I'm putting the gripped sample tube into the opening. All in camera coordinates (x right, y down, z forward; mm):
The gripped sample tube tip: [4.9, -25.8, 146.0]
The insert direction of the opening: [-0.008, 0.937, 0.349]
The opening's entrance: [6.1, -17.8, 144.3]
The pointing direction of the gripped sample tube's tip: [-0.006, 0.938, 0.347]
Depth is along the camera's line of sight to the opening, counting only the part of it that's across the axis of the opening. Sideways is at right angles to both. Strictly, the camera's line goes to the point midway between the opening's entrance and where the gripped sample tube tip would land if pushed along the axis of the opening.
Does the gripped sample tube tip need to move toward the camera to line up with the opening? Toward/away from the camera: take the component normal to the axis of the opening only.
yes
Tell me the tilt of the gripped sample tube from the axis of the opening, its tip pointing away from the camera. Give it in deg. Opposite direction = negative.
0
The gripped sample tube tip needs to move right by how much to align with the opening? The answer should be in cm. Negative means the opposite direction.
0.14
